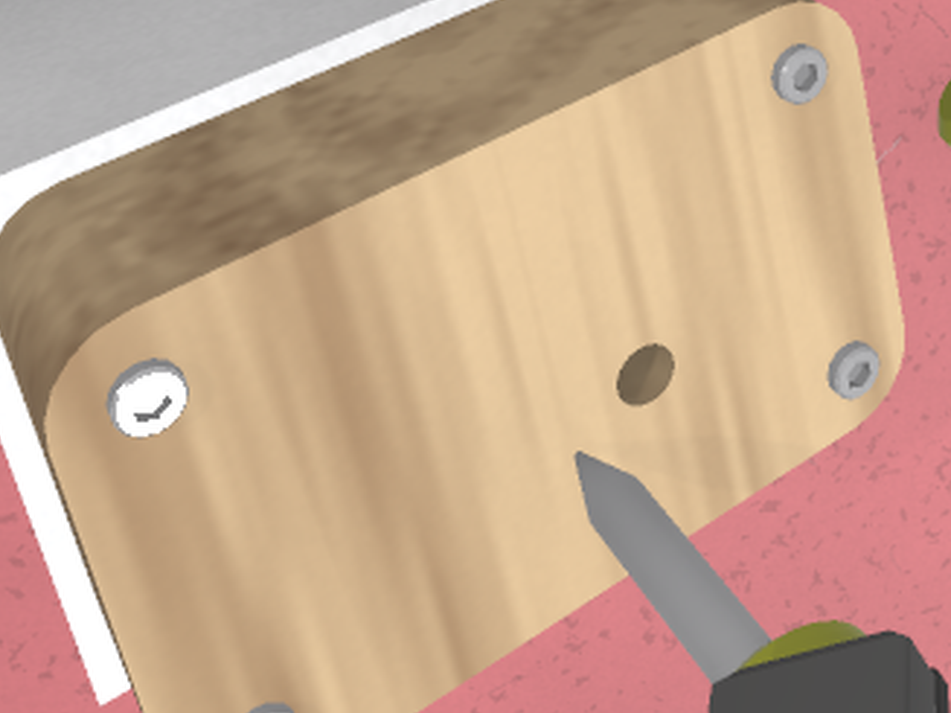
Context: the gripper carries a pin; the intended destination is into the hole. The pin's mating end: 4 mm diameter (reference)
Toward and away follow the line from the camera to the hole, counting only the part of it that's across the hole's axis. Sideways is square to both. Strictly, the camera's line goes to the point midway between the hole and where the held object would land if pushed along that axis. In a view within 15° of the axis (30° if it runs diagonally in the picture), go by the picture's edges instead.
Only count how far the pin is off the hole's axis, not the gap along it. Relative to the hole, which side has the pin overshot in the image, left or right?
Left
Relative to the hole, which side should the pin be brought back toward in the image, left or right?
Right
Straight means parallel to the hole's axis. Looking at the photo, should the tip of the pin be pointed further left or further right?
It should be pointed further left.
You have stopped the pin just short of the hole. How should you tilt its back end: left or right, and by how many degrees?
Right, 1.9°
